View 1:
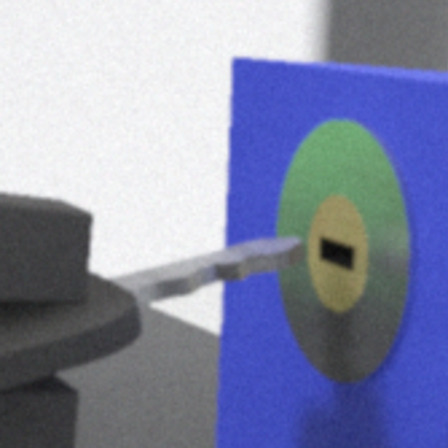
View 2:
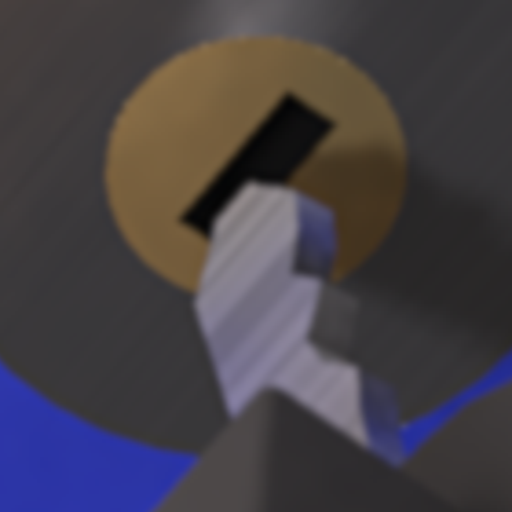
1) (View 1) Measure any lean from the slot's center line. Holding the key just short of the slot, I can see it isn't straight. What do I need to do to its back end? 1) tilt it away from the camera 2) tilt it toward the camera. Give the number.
2
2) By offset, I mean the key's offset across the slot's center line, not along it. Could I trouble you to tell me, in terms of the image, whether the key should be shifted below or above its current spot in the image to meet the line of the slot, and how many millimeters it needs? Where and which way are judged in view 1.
Below, 1 mm
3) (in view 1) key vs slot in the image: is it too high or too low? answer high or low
high
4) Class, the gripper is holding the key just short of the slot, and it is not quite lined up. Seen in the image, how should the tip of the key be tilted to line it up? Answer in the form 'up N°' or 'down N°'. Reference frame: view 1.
down 12°
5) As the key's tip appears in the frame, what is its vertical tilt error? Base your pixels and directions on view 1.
Tip tilted up
